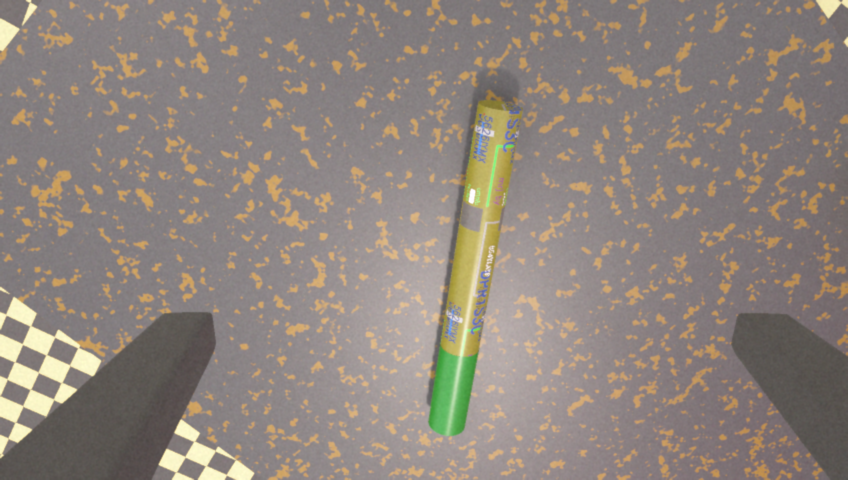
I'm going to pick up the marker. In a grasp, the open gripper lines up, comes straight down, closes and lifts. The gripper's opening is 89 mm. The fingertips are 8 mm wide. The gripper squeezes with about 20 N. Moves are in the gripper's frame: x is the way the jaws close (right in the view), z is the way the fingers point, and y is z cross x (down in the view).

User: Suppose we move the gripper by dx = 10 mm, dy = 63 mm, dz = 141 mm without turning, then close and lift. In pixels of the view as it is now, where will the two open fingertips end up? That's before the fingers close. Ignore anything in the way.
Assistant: [355, 281] and [577, 282]

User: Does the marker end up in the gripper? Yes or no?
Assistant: Yes

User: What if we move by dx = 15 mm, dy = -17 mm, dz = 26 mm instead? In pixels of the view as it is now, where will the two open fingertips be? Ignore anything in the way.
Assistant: [317, 183] and [768, 184]
